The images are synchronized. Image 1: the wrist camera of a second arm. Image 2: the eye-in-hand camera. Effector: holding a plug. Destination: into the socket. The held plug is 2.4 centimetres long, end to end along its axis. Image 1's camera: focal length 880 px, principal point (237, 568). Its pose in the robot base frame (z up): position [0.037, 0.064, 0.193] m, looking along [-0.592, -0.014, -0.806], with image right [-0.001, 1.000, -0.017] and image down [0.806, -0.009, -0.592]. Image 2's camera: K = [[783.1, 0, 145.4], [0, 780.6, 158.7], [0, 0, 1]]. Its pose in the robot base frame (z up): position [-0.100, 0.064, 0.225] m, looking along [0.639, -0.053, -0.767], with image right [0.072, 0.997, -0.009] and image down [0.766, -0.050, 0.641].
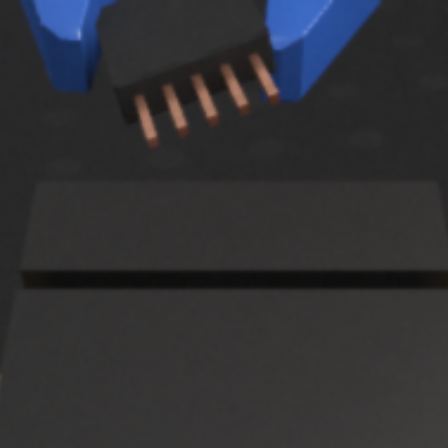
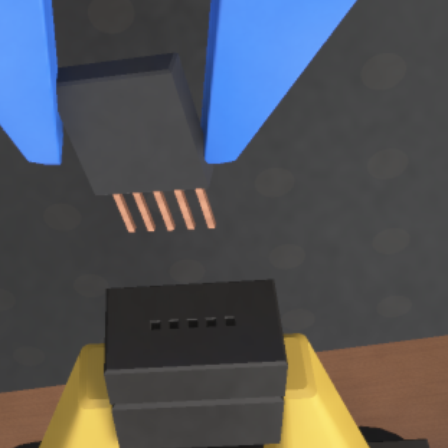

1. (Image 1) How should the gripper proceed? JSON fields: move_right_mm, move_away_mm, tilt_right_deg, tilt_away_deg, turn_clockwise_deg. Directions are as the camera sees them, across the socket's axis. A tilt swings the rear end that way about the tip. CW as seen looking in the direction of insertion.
{"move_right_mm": 1.8, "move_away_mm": -1.0, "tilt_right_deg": 12, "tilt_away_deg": -6, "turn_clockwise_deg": -13}
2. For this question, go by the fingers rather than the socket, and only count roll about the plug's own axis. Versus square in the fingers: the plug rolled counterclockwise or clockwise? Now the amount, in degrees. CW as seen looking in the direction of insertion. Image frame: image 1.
clockwise, 14°
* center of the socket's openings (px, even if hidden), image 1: (237, 271)
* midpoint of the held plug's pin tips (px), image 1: (213, 120)
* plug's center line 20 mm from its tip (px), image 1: (171, 19)
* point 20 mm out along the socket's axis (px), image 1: (237, 101)
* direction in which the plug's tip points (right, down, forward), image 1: [0.21, 0.77, -0.60]
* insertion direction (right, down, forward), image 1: [0.00, 0.85, -0.53]
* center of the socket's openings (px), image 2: (192, 323)
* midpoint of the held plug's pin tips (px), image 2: (171, 227)
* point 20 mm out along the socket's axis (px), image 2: (187, 227)
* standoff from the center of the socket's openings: 19.0 mm
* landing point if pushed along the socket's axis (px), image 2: (178, 318)
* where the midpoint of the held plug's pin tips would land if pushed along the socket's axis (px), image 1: (209, 282)
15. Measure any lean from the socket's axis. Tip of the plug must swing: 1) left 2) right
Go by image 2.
1
